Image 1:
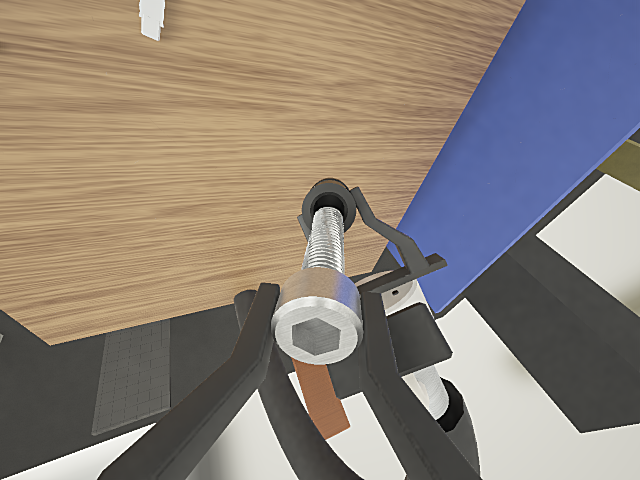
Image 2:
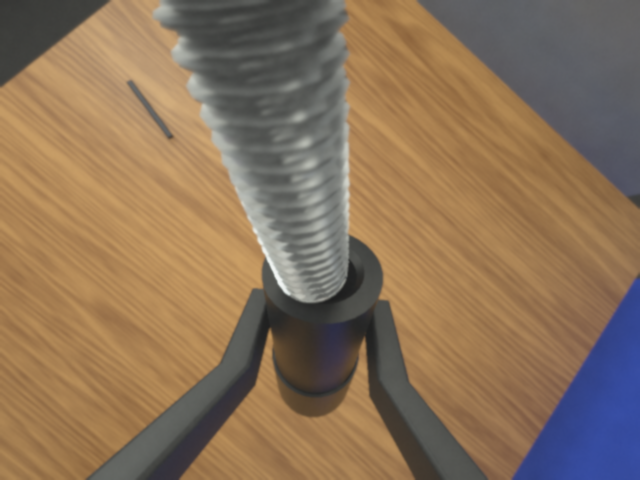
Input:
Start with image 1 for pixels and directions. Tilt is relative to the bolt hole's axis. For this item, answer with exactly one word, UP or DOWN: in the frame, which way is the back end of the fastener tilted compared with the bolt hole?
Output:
DOWN
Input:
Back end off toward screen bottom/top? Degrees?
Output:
Toward screen bottom, 13°
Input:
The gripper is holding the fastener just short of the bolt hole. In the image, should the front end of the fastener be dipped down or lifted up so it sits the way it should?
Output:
down
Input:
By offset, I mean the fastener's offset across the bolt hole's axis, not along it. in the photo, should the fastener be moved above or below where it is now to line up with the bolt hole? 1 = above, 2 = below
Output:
1
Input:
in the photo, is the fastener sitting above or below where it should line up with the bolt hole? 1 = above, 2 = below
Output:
2
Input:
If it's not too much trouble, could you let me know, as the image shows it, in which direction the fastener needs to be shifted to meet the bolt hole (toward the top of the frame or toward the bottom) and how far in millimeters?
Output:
Toward the top of the frame, 6 mm
